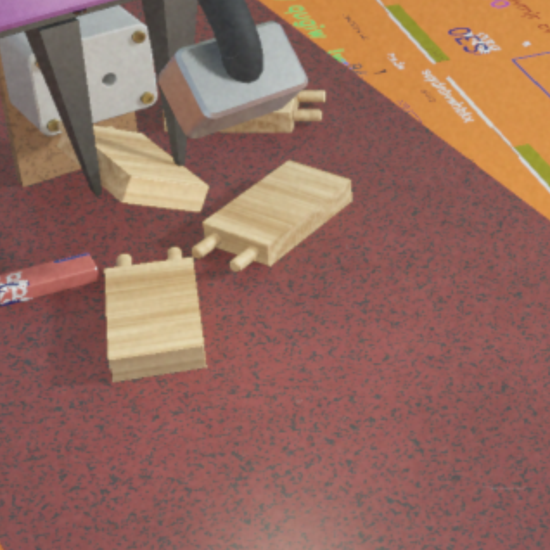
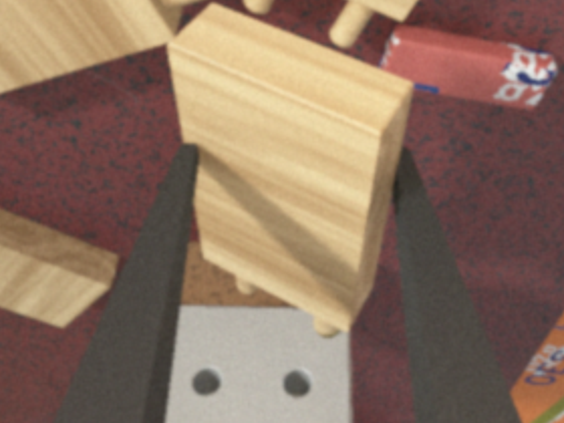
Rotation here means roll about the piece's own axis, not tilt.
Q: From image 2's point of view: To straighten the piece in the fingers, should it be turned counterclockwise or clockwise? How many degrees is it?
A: Counterclockwise, 29°
